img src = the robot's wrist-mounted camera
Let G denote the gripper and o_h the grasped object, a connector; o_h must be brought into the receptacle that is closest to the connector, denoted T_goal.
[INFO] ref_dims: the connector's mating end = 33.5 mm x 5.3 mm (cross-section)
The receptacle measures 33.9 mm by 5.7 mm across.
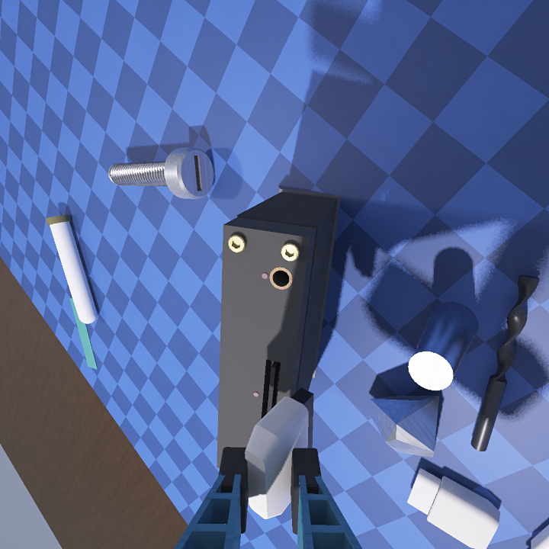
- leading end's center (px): [306, 426]
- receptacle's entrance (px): [270, 397]
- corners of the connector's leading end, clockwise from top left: [301, 386], [314, 393], [312, 462], [300, 455]
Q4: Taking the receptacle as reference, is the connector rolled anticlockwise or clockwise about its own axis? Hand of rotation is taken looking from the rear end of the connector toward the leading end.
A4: anticlockwise
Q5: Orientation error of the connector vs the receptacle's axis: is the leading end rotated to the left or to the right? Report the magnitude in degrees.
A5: 21° right
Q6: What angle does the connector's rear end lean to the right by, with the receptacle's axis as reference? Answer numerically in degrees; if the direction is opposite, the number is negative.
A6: -21
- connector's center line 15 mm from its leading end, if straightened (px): [298, 459]
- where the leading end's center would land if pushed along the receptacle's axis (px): [311, 410]
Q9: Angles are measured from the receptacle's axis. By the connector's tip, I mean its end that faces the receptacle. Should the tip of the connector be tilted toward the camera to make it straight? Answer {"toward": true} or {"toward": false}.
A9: {"toward": false}
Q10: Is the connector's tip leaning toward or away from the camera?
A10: It's leaning toward the camera.
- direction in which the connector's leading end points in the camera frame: [0.61, -0.34, 0.72]
